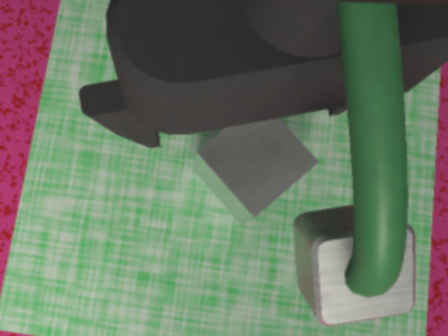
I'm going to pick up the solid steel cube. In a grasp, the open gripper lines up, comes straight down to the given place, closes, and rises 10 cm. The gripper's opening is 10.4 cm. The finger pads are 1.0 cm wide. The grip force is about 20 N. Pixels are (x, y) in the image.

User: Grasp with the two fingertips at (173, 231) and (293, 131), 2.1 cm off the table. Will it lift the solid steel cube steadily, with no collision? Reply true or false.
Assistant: true
